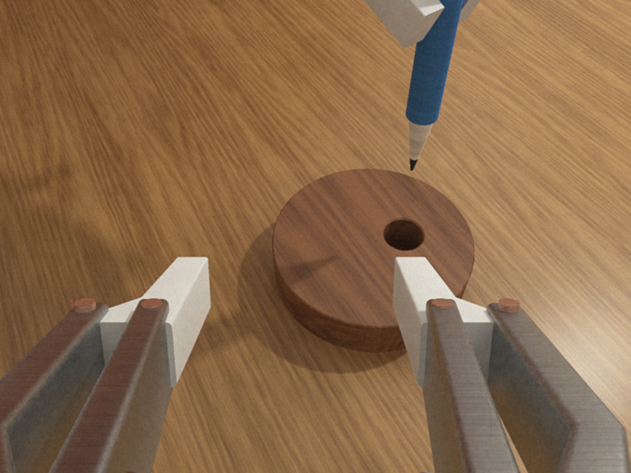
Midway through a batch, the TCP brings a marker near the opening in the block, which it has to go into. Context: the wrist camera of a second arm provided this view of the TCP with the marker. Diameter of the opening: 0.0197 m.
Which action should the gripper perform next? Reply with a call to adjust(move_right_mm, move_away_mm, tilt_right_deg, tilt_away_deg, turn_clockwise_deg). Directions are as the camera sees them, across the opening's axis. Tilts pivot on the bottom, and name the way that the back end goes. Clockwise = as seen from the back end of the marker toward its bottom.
adjust(1.8, -1.6, 0, 0, 0)
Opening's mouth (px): (403, 234)
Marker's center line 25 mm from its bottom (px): (420, 124)
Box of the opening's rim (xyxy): [383, 219, 423, 249]
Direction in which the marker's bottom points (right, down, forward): [0.00, 0.63, 0.78]
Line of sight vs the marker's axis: 46.8°
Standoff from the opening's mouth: 42 mm
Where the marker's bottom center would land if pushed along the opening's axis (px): (400, 230)
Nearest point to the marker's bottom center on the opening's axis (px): (415, 172)
